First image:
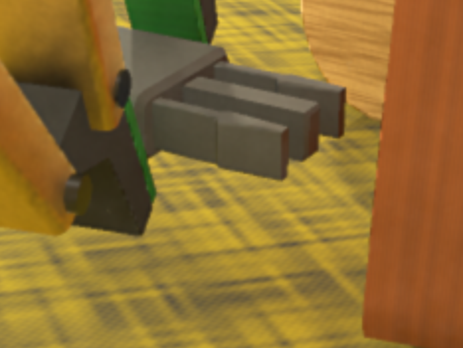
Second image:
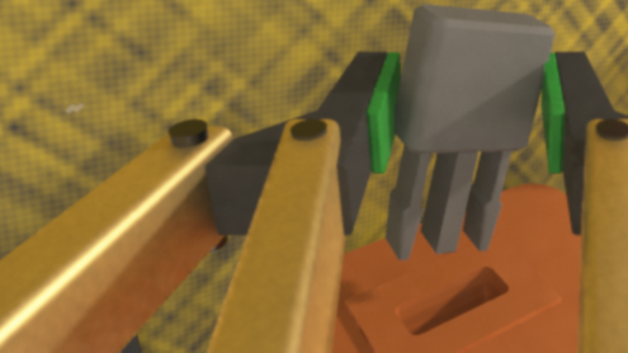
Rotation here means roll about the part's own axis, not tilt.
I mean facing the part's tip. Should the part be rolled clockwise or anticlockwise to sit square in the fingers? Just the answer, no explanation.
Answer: Anticlockwise
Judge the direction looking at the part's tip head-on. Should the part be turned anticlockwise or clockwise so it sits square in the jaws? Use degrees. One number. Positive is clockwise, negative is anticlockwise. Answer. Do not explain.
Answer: -29.5
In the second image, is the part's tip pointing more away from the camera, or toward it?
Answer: Away
